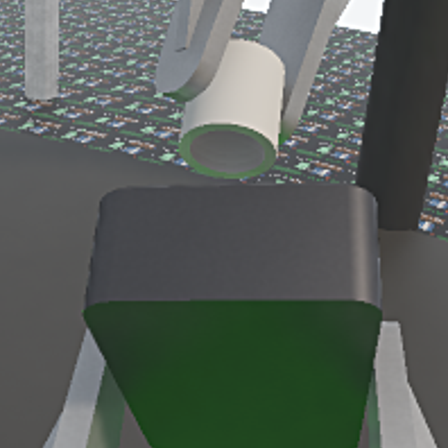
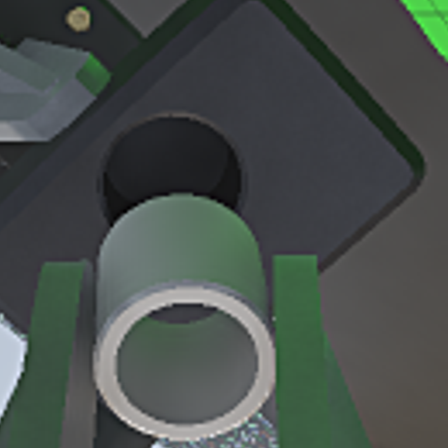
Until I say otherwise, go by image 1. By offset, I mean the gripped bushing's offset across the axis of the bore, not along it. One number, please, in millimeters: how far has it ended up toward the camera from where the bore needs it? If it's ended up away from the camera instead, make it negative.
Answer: +2 mm
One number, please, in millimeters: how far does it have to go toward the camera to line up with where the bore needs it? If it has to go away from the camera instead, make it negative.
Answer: -2 mm
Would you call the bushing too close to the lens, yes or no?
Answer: Yes
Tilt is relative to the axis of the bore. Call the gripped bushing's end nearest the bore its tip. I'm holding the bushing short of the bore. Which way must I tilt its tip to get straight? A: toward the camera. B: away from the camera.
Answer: A
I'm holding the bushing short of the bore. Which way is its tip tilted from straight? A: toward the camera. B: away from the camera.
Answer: B
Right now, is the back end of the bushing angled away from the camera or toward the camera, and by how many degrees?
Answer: Toward the camera, 6 degrees
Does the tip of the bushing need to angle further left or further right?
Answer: Further right
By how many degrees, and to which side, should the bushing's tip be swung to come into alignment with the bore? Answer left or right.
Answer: 3 degrees, right
